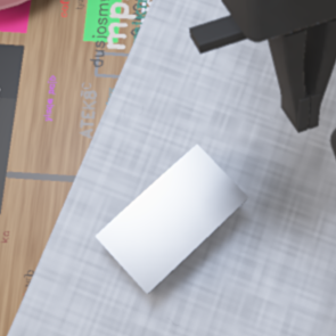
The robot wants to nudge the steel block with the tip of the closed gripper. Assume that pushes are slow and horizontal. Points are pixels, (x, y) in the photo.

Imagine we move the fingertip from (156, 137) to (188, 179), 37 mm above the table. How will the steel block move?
It slides, and turns clockwise by about 20° (seen from above).
